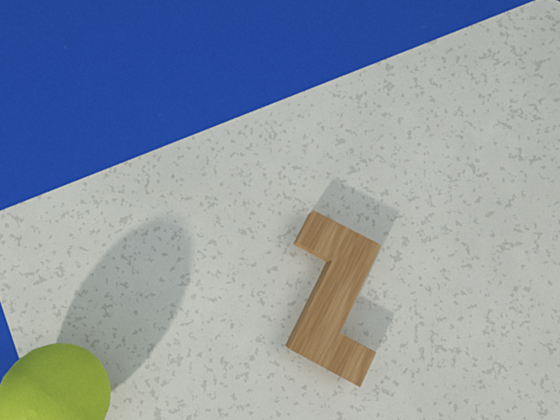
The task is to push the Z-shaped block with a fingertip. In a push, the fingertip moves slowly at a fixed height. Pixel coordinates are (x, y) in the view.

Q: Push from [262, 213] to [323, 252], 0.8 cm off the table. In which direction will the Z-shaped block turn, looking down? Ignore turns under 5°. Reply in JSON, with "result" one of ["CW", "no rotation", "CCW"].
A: {"result": "CW"}
